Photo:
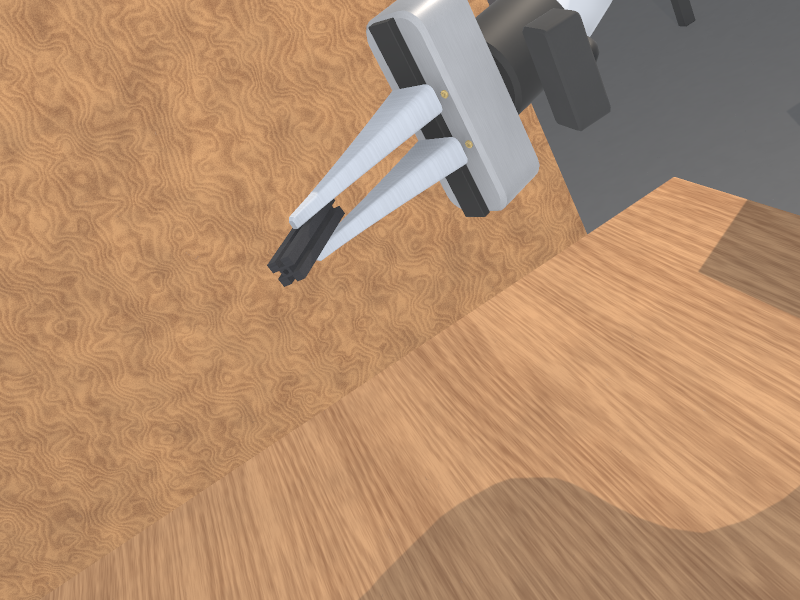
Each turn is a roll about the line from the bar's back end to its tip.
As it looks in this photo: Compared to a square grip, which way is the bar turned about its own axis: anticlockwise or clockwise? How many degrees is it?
Anticlockwise, 6 deg
